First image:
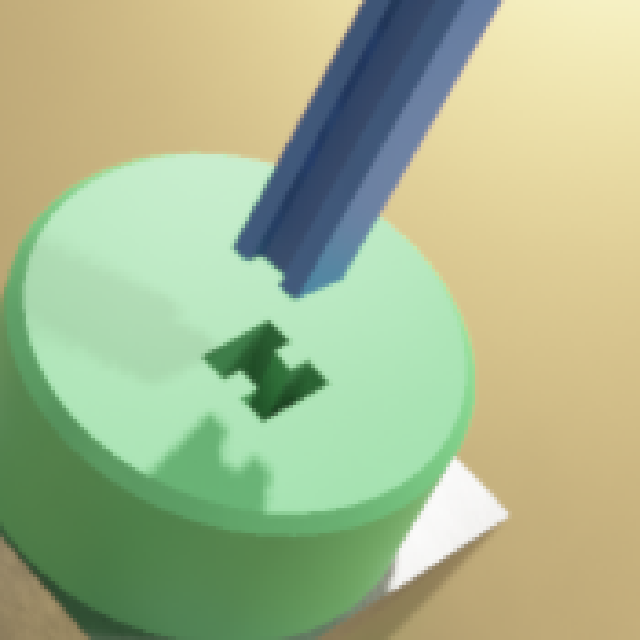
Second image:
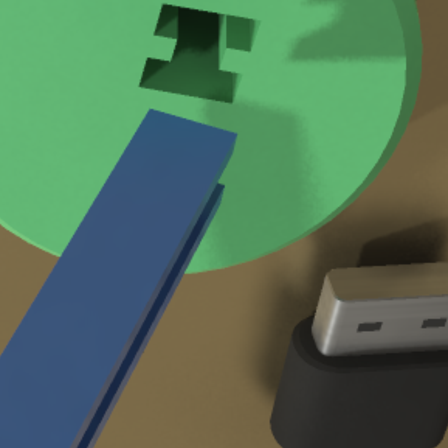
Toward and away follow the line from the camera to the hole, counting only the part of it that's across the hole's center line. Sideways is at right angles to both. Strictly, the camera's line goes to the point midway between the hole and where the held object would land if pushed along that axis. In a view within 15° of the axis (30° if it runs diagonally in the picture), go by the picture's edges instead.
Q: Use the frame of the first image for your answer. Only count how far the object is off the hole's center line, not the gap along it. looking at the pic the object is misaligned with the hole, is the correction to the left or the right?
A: to the right
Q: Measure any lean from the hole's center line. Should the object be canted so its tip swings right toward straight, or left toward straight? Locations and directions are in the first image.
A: Right
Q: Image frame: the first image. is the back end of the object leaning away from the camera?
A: yes
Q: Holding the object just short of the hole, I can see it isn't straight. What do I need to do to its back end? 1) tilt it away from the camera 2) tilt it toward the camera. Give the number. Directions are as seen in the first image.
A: 2
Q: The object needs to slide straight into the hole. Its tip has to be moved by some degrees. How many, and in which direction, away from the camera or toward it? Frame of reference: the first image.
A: 17 degrees, away from the camera.
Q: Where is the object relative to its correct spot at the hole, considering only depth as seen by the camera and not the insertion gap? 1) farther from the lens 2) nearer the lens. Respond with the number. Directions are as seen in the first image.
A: 1
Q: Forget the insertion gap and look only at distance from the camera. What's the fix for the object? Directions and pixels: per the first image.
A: Move it toward the camera.
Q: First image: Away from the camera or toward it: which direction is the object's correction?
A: Toward the camera.
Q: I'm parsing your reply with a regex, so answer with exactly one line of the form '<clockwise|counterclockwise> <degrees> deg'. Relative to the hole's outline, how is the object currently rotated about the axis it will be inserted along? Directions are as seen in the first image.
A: counterclockwise 5 deg
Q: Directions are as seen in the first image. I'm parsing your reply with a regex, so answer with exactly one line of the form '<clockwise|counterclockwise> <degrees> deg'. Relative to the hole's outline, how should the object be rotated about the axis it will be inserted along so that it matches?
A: clockwise 5 deg
